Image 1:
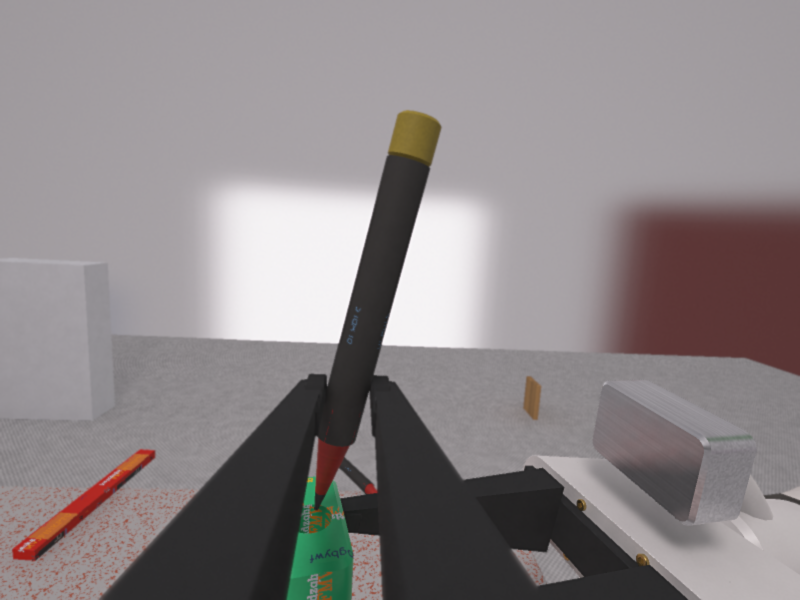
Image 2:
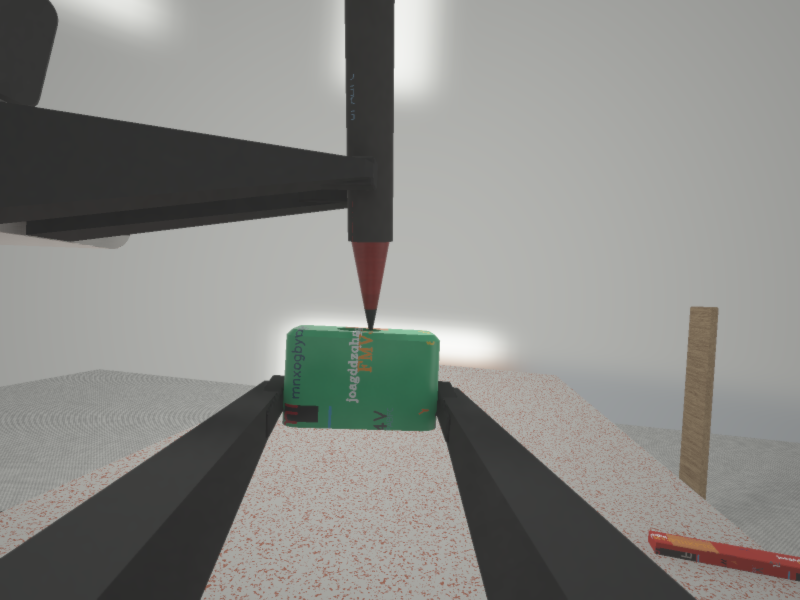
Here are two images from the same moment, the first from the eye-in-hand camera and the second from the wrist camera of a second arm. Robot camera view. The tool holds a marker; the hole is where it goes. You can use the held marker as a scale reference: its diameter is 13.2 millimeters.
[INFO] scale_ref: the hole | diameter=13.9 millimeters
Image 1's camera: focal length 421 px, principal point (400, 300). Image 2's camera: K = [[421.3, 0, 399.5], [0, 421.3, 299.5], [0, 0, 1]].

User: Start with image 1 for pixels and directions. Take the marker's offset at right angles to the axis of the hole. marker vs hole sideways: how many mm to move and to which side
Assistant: 2 mm, left

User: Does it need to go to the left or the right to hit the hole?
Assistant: left

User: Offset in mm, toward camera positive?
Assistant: -4 mm

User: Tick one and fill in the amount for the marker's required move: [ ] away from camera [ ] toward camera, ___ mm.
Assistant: Toward camera, 4 mm

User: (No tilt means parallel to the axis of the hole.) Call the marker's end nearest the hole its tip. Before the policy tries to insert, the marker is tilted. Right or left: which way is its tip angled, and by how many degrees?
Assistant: Left, 12 degrees

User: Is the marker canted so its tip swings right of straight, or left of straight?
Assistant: Left
